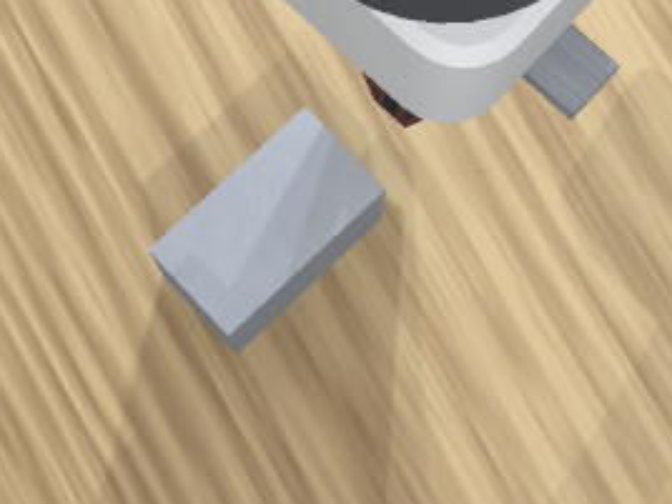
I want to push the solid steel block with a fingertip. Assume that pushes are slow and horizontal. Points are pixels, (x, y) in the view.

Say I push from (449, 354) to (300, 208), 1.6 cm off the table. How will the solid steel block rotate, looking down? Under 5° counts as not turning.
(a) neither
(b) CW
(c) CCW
c
